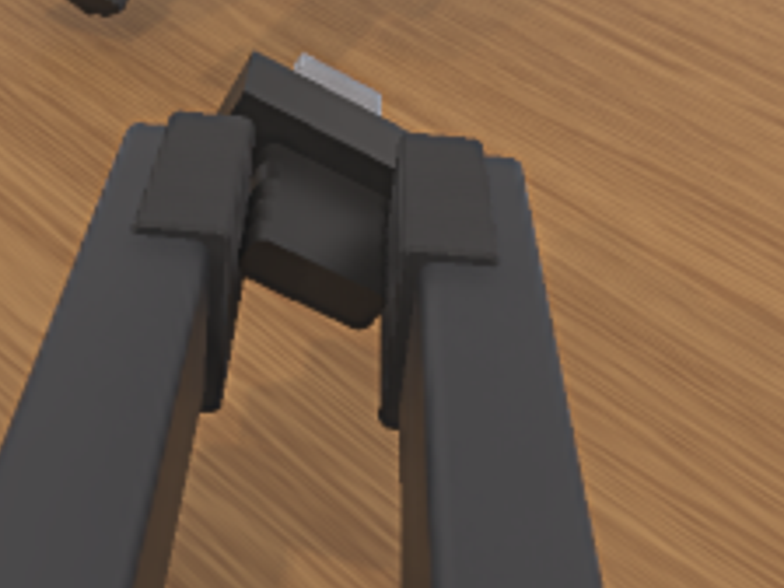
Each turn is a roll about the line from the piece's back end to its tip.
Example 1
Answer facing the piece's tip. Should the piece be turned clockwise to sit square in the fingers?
yes
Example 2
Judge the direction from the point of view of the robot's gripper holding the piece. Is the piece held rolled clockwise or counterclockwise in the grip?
clockwise
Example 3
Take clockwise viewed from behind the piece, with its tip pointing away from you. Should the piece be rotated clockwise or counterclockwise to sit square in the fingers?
counterclockwise
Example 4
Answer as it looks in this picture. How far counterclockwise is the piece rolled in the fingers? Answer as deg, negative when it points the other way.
-24
